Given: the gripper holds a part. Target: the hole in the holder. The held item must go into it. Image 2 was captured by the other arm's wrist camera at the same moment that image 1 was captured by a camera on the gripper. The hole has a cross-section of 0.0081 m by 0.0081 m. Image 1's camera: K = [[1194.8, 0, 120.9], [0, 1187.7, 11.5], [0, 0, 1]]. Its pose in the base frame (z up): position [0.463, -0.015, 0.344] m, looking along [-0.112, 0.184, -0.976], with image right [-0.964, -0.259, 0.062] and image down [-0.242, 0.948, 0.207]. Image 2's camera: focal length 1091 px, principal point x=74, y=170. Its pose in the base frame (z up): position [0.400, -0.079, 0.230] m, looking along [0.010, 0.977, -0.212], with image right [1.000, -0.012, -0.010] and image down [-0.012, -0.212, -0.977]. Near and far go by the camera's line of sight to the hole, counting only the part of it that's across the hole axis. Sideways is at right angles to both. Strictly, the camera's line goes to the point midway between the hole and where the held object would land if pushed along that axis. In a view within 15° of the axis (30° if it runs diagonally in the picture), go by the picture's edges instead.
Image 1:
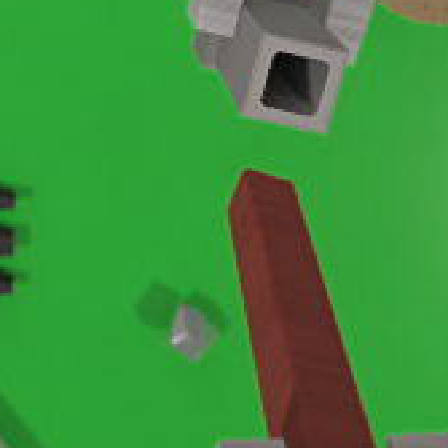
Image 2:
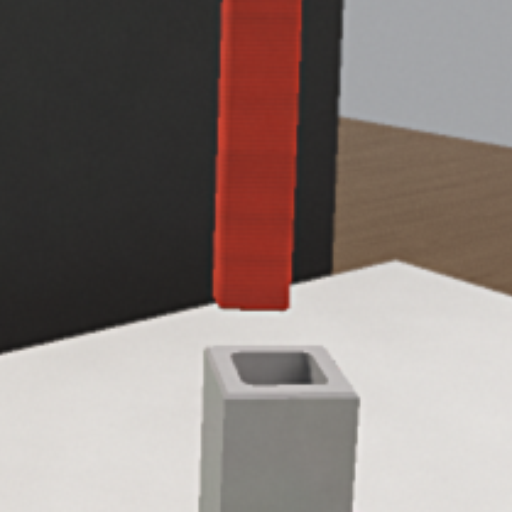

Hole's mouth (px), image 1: x=295, y=84
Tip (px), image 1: x=260, y=197
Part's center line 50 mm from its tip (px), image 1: x=317, y=429
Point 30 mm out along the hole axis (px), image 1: x=345, y=154
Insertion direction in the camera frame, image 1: [-0.05, -0.20, 0.98]
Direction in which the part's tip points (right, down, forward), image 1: [0.00, -0.31, 0.95]
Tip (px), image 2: x=250, y=303
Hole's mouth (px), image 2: x=277, y=367
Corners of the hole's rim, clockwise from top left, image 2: x=228, y=352, x=309, y=351, x=331, y=384, x=243, y=385
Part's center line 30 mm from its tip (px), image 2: x=260, y=26
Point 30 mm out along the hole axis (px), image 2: x=293, y=49
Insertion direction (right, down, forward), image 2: [-0.01, 0.98, 0.21]
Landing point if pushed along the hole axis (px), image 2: x=250, y=308
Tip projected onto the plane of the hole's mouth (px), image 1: x=259, y=195
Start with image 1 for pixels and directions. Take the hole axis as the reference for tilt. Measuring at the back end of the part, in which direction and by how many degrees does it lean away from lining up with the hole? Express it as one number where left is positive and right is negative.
+5°
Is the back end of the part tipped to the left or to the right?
left
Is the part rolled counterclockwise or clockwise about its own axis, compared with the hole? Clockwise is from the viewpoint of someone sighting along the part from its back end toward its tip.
Clockwise
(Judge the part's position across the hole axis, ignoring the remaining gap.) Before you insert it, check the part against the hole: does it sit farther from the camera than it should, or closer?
Farther
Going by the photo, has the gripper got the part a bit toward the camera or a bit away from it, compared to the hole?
A bit away from the camera, 11.8 mm.
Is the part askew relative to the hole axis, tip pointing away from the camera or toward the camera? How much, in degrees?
Toward, 4°
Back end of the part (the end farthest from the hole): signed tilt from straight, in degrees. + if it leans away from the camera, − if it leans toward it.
4°
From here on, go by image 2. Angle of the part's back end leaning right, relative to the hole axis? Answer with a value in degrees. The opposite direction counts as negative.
0
